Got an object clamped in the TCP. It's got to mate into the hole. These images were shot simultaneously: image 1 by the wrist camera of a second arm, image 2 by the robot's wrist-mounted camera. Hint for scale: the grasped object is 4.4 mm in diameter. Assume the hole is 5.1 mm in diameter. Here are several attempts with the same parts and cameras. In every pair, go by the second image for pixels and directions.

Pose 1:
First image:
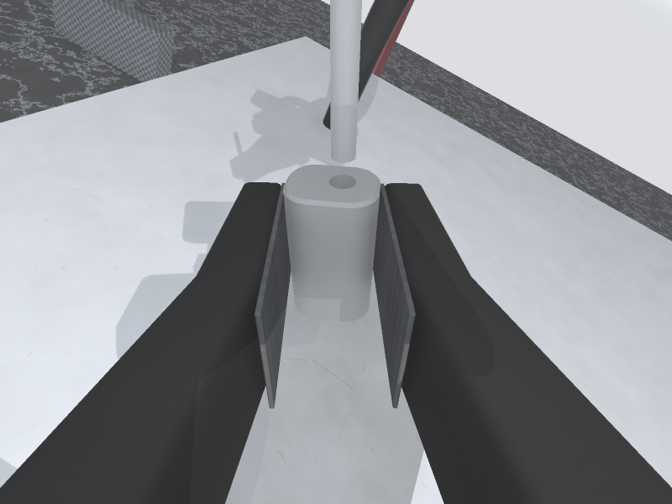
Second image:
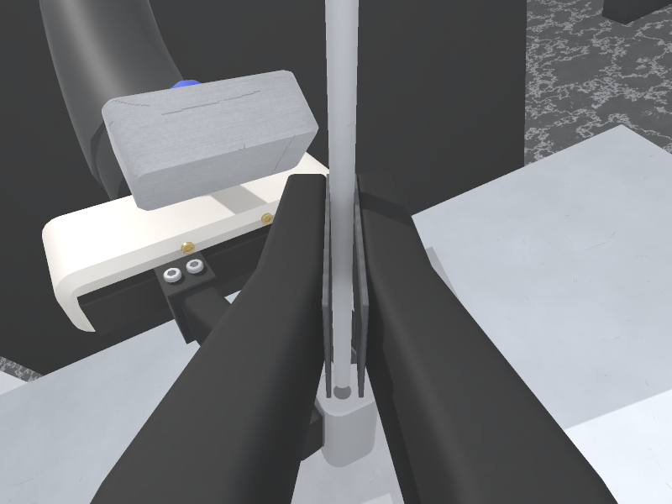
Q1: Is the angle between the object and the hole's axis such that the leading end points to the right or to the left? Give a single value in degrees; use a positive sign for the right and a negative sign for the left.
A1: 0

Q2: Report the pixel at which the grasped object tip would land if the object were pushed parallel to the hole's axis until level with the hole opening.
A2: [342, 391]

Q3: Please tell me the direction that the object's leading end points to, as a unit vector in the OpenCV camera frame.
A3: [0.01, 0.78, 0.62]

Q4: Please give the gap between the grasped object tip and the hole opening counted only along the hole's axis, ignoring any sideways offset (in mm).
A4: 5 mm

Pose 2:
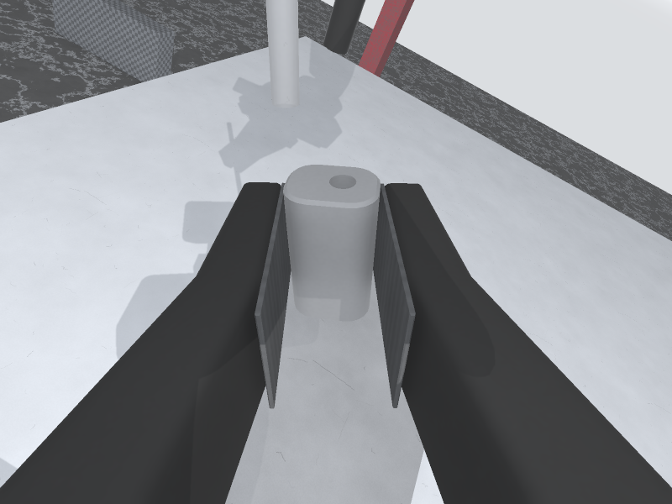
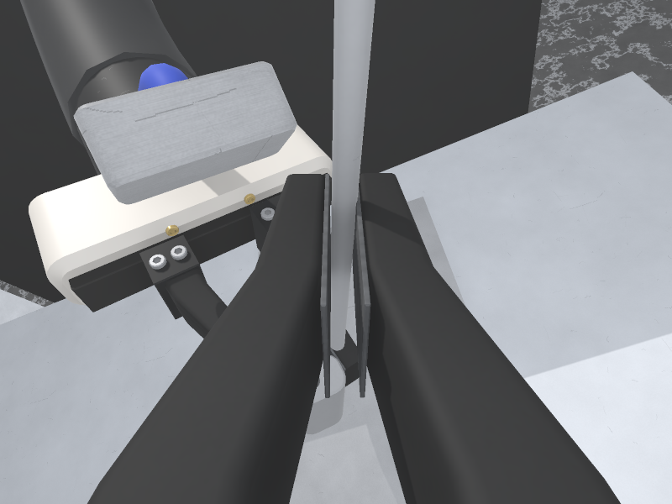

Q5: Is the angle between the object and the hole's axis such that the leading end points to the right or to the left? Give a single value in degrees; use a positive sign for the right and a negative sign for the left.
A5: 0

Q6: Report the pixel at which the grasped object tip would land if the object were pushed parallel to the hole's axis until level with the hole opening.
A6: [336, 364]

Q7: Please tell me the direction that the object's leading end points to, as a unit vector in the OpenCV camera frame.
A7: [-0.02, 0.60, 0.80]

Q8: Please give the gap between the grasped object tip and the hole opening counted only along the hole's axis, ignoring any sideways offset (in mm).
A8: 15 mm

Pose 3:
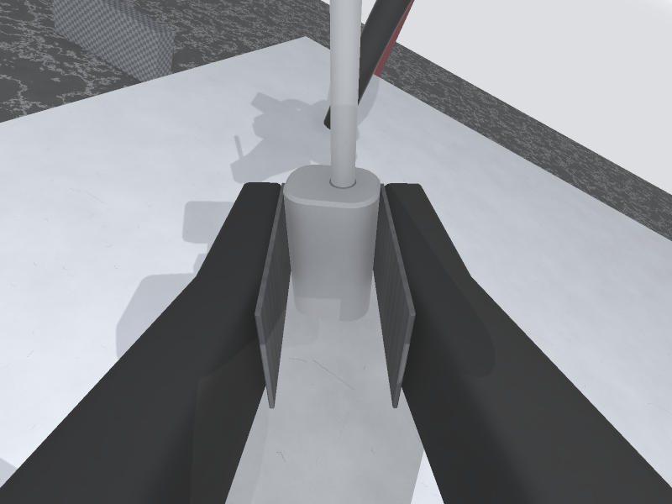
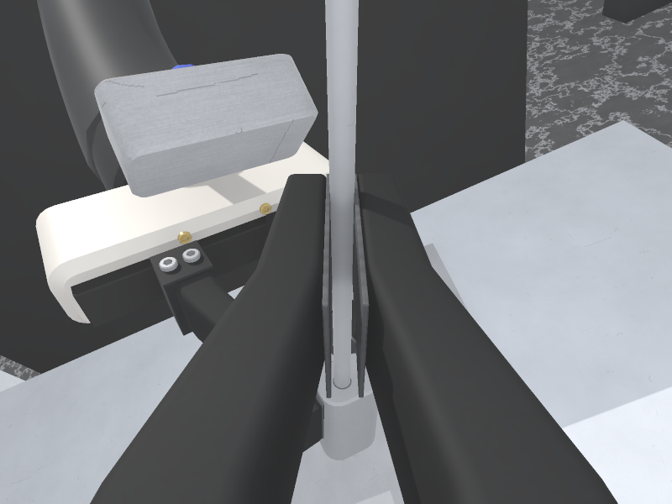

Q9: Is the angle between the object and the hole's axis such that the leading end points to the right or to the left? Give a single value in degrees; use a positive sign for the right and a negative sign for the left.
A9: 0

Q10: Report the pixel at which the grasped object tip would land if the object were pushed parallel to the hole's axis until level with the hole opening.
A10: [342, 381]

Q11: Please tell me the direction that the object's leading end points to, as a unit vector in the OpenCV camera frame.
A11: [0.01, 0.78, 0.62]

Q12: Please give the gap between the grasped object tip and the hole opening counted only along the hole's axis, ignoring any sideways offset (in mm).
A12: 0 mm

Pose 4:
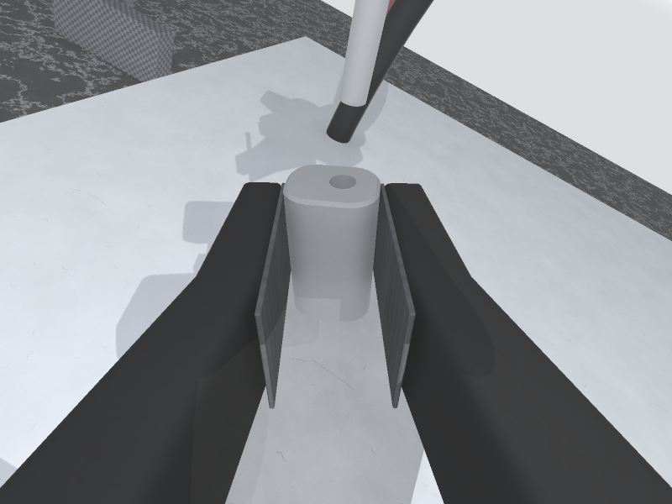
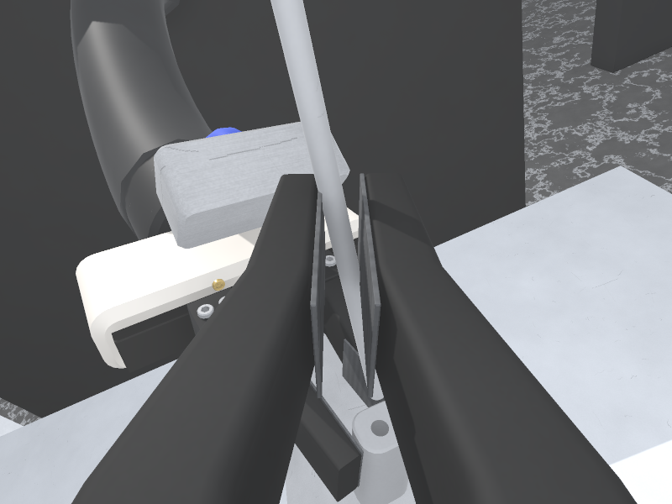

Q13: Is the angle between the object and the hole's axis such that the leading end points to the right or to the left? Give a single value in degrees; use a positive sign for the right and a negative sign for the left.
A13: 11

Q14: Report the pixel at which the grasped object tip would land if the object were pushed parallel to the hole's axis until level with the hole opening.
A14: [374, 428]

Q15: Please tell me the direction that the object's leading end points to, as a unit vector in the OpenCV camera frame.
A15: [0.20, 0.83, 0.52]

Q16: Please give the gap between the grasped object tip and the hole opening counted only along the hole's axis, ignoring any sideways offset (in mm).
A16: 15 mm
